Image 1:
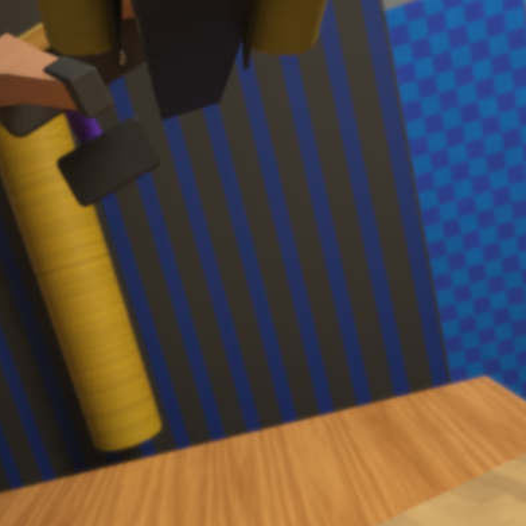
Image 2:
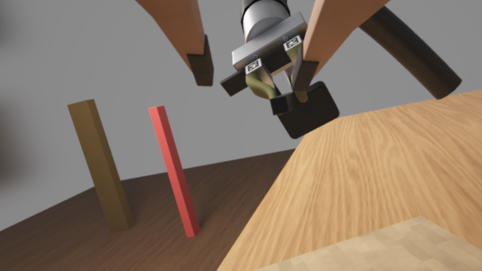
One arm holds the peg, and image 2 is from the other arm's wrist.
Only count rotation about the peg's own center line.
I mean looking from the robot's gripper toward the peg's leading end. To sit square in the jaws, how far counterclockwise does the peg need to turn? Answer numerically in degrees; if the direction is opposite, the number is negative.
-16
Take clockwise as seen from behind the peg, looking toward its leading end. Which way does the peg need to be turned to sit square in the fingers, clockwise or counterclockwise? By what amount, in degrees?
16 degrees clockwise
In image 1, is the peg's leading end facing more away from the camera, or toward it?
away
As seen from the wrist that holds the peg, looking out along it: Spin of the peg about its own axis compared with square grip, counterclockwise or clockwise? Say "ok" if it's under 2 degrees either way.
counterclockwise
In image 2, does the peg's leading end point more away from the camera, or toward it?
toward
